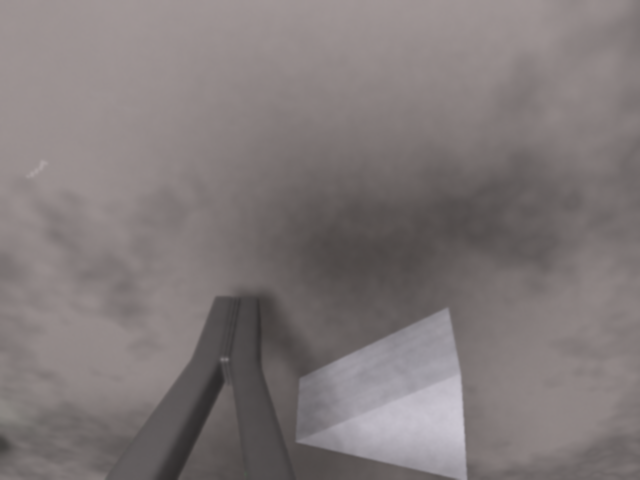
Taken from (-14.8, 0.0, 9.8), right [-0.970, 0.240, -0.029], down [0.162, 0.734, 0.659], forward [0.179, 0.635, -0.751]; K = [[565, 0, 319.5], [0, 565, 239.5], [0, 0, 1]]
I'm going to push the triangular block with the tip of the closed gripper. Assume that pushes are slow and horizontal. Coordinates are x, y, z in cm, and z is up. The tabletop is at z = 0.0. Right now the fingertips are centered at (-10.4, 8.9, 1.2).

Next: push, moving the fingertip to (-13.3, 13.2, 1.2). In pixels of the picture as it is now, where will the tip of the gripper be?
(392, 400)

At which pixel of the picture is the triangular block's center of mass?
(403, 402)

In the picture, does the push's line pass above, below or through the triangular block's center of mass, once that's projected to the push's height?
Through it

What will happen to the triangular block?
It slides along with almost no turn.

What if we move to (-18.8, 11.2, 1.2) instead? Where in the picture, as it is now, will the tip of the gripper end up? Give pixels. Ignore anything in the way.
(620, 323)
